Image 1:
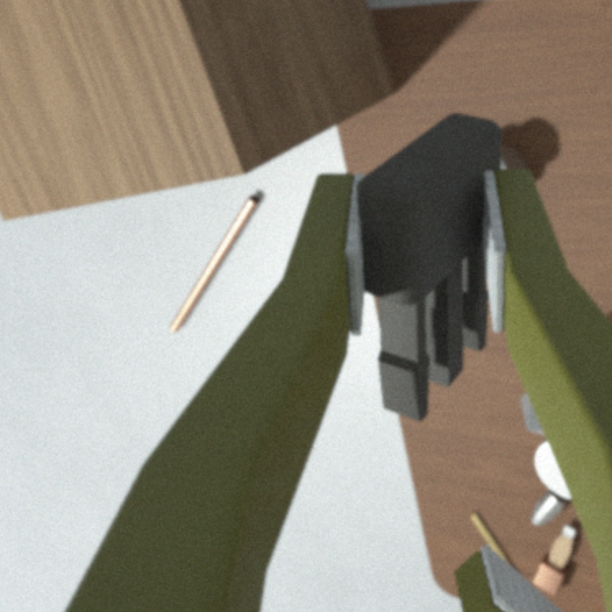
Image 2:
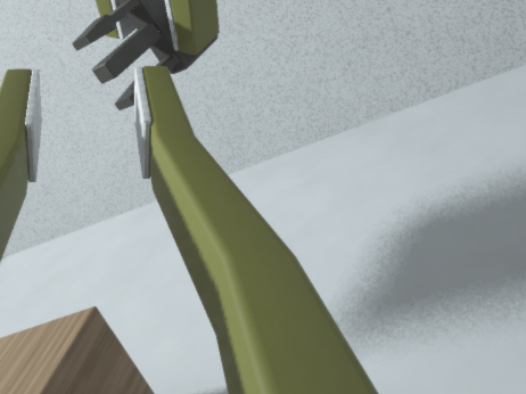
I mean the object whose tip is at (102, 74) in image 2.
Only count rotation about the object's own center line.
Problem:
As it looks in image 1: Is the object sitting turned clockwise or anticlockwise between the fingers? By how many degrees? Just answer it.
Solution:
clockwise, 31°
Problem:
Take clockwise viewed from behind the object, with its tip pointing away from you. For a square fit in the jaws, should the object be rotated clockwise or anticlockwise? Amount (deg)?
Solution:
anticlockwise, 31°
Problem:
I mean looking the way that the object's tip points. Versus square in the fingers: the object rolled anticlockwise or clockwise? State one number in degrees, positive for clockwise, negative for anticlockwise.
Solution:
31
